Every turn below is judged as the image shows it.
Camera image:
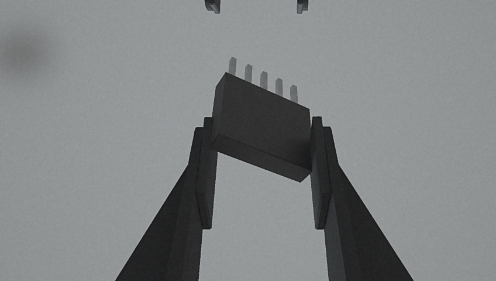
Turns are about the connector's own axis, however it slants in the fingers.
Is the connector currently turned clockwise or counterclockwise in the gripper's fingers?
Clockwise

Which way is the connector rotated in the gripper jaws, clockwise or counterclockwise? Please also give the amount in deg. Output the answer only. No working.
Clockwise, 30.1°
